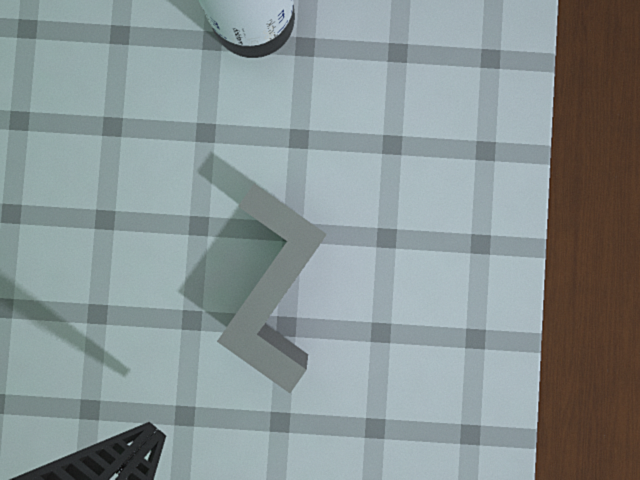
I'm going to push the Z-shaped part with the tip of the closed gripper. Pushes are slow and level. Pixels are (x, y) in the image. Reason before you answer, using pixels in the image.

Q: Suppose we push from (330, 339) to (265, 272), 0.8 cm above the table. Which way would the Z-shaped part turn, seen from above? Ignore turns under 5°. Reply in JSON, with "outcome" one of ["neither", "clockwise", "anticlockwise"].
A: Center of mass: (275, 285)
The line of the push goes through the center of mass.
That leaves almost no lever to turn it.
Answer: {"outcome": "neither"}
